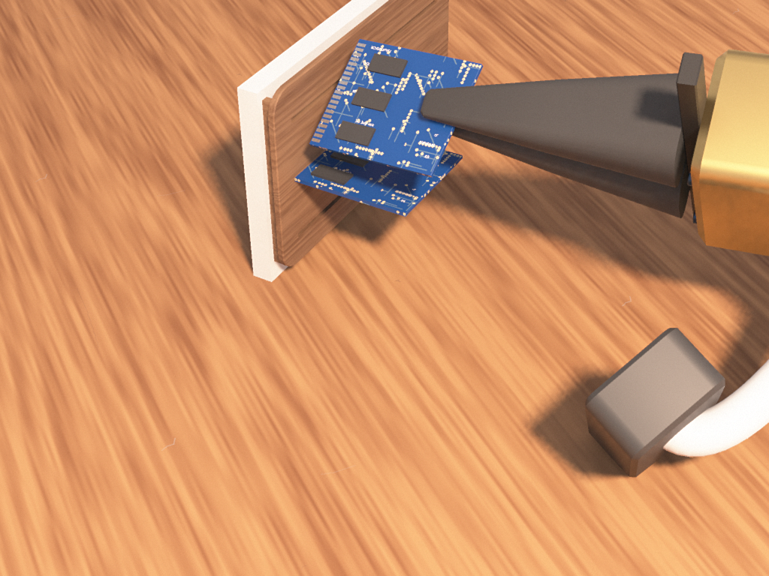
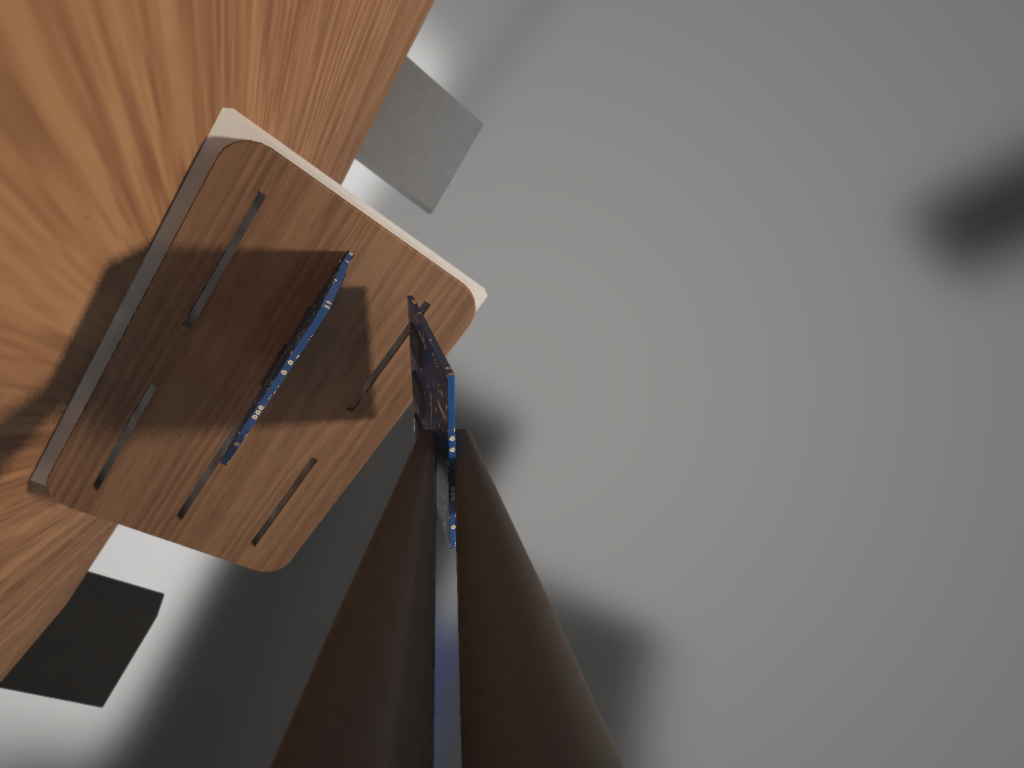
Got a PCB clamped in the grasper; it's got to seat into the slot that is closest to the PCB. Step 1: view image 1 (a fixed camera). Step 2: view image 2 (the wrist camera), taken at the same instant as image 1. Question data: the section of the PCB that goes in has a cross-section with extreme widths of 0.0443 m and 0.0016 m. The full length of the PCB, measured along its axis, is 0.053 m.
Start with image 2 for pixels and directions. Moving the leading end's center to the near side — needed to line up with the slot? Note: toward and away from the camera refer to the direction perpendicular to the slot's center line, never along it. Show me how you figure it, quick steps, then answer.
Image 2: leading end at [413, 367], slot at [386, 358]
Image 1: leading end at [335, 91], slot at [324, 94]
Let g be the gap along the axis, d the offset away from image 2's camera, and s the offset to the right in image 2
s ≈ 8.0 mm
In image 2 it looks 1.6 mm out along the axis: 0.41 g + 0.91 d - 0.05 s = 1.6
In image 1 it looks 3.7 mm out along the axis: 0.88 g + 0.2 d - 0.43 s = 3.7
Solving: g = 8.5 mm, d = -1.6 mm
So: No

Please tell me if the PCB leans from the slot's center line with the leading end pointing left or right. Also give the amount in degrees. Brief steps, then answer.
Leading end at [413, 367]
50 mm back along its center line: [448, 461]
If it were straight, that would be at [414, 467]
The difference has a component of 33.5 px right
At about 4.72 px/mm, that's 33.5 / 4.72 = 7.1 mm
Its rear end leans asin(7.1 / 50) = 8° that way, so its leading end points left
So: 8 degrees left

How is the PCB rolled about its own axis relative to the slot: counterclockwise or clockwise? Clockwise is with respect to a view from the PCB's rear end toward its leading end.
Counterclockwise

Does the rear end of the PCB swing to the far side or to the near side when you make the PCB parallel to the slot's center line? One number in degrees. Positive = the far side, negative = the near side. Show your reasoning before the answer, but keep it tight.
Leading end at [413, 367]
50 mm back along its center line: [448, 461]
If it were straight, that would be at [414, 467]
The difference has a component of 4.7 px to the near side
At about 3.83 px/mm, that's 4.7 / 3.83 = 1.2 mm
Its rear end leans asin(1.2 / 50) = 1° that way, so its leading end points to the far side
So: 1
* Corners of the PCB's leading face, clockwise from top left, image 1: [358, 39], [360, 41], [311, 145], [309, 143]
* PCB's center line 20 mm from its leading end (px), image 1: [379, 102]
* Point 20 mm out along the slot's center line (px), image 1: [370, 107]
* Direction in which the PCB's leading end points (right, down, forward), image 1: [-0.81, -0.26, 0.53]
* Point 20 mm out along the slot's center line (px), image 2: [384, 388]
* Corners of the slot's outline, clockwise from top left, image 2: [424, 300], [430, 304], [352, 412], [346, 409]
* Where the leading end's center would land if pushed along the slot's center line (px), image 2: [413, 355]
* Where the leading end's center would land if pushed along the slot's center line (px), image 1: [315, 86]
